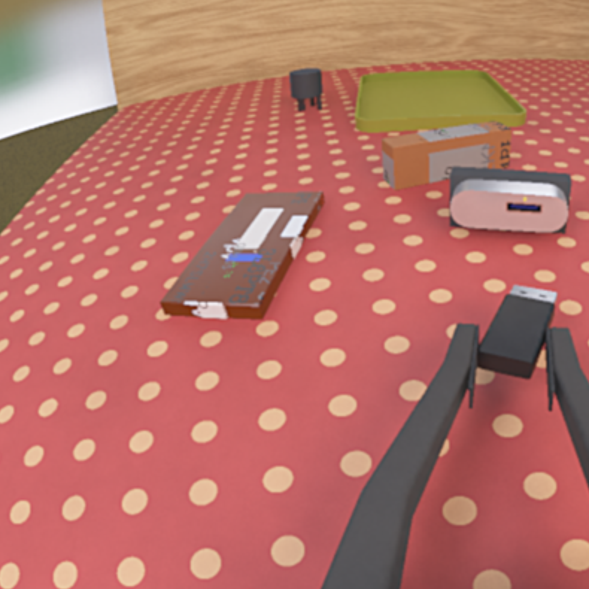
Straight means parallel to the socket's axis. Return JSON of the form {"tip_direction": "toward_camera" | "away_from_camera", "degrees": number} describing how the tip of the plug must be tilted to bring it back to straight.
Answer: {"tip_direction": "toward_camera", "degrees": 3}
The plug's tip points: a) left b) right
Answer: b
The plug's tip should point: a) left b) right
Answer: a
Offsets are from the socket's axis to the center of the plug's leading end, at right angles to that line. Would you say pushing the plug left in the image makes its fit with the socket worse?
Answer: No
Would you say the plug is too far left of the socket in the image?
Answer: No
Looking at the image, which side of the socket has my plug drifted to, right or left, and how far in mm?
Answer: Right, 4.1 mm
